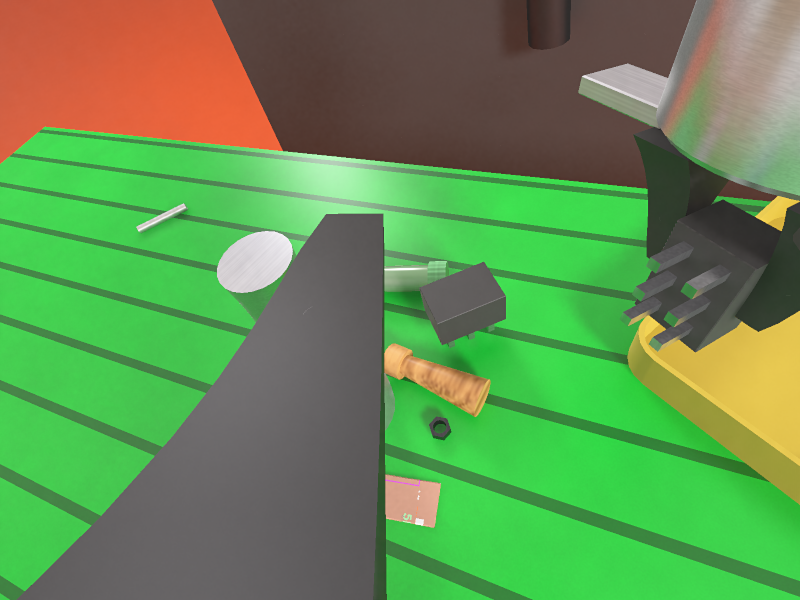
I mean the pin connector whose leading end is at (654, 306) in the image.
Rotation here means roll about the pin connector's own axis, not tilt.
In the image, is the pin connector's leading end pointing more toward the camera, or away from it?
Toward
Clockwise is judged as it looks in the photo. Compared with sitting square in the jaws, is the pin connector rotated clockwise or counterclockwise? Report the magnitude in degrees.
Clockwise, 2 deg
